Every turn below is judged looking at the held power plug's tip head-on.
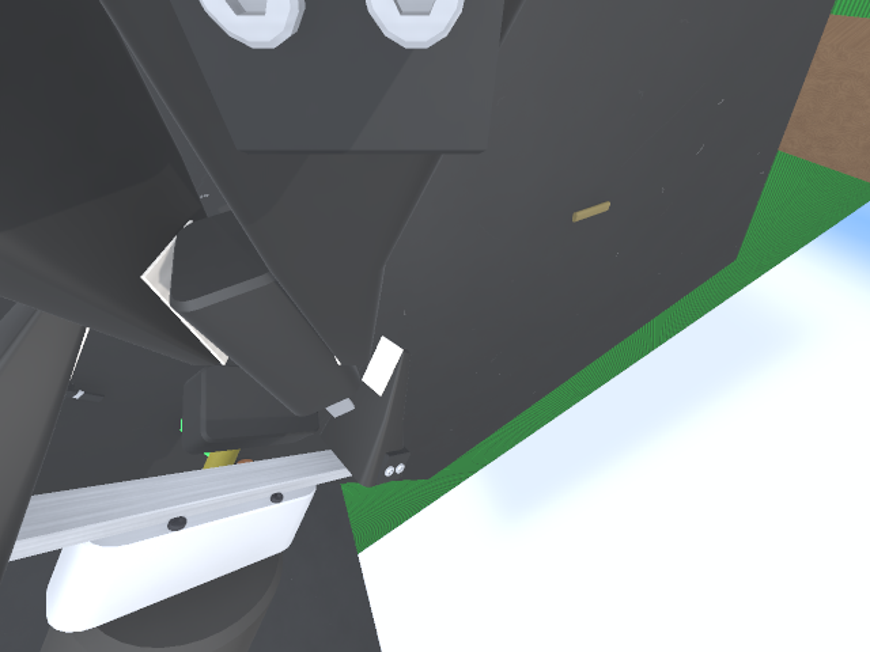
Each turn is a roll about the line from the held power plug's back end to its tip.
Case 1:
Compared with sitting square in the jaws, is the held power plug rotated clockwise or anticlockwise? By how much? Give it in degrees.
25° clockwise
